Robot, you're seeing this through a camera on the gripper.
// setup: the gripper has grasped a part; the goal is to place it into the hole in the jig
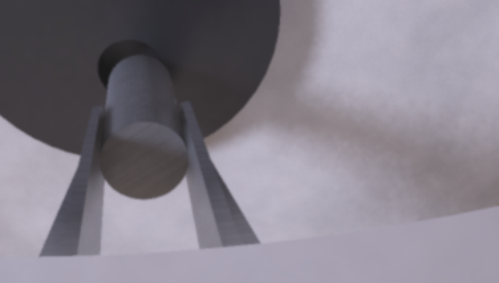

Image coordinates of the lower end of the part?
(140, 85)
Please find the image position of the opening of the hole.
(131, 70)
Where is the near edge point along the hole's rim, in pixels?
(138, 40)
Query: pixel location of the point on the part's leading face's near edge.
(146, 55)
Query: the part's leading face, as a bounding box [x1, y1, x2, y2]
[108, 55, 171, 114]
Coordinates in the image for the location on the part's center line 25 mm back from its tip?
(141, 111)
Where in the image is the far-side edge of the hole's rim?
(124, 98)
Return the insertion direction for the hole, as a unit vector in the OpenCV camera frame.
[0.05, -0.55, 0.84]
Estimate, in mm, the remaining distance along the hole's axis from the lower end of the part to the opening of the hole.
2.9 mm
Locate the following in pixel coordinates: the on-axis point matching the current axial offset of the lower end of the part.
(130, 74)
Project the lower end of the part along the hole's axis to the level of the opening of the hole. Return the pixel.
(140, 81)
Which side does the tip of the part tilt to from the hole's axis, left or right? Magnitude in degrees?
5° left
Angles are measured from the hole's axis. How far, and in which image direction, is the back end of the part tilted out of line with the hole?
5° to the right
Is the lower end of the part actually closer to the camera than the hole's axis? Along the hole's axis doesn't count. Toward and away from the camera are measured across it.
no
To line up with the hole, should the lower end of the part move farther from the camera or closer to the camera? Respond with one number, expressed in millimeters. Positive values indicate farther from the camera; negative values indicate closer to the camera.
-3.7
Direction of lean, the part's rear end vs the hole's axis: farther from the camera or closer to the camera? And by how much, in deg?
12° closer
